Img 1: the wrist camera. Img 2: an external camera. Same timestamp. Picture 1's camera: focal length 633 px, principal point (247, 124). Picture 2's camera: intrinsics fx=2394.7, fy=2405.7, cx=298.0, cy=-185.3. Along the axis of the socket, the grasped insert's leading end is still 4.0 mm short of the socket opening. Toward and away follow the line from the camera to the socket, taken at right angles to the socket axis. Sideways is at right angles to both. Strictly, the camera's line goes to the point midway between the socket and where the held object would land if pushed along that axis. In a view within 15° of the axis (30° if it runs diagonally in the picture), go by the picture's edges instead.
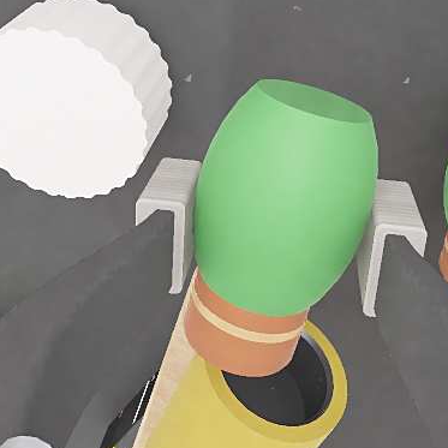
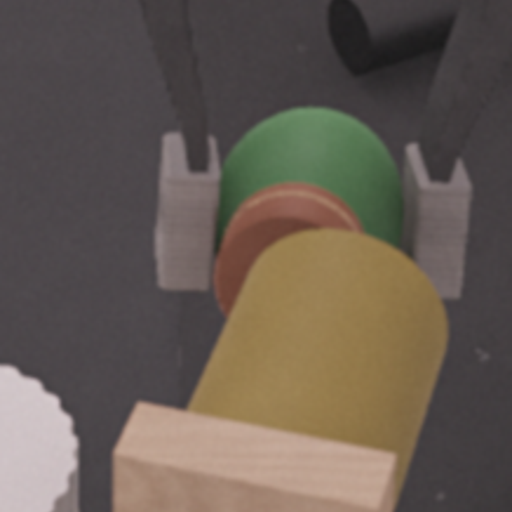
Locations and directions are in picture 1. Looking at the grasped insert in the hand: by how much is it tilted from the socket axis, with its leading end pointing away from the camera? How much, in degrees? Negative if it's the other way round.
-13
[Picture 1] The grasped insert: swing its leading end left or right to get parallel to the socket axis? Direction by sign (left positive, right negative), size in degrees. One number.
12
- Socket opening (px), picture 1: (277, 365)
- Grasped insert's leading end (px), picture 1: (237, 338)
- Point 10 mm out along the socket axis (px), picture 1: (296, 336)
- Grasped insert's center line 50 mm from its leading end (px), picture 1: (312, 105)
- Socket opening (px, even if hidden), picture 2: (345, 316)
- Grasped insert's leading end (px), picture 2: (286, 284)
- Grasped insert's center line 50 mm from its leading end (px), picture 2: (318, 175)
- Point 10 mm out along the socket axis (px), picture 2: (360, 276)
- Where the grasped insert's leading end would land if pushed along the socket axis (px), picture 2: (279, 299)
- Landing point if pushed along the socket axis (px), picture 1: (230, 349)
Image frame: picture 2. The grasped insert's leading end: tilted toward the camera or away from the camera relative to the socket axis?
Toward
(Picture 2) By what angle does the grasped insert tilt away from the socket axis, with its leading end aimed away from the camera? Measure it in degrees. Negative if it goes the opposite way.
-17
